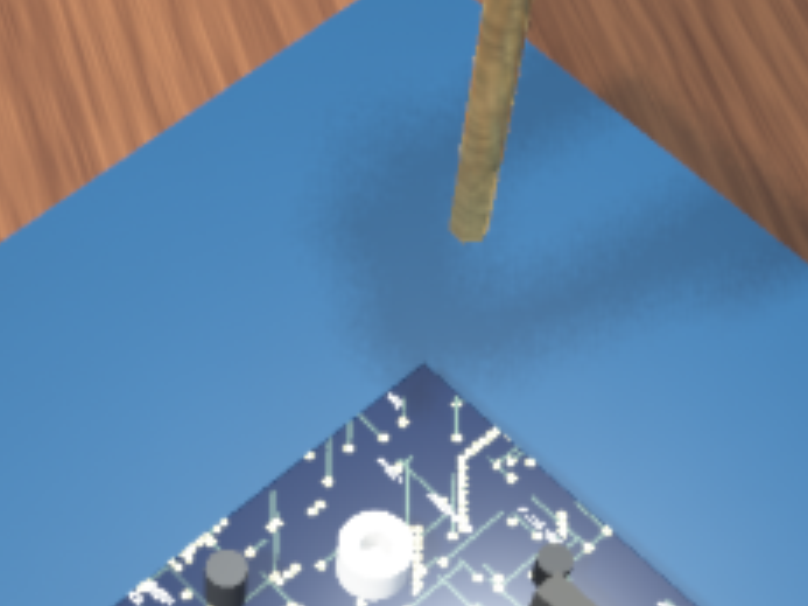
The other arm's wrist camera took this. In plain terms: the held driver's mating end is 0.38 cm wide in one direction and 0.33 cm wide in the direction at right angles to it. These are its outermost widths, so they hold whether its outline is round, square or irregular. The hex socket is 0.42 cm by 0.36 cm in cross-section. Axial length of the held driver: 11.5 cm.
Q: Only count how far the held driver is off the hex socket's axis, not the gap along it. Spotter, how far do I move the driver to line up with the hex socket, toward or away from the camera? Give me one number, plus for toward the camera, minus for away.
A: +7.4 mm
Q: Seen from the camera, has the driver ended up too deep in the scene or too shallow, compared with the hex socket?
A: Too deep
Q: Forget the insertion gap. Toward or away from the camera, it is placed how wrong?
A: Too far away from the camera
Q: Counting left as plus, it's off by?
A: -3.1 mm
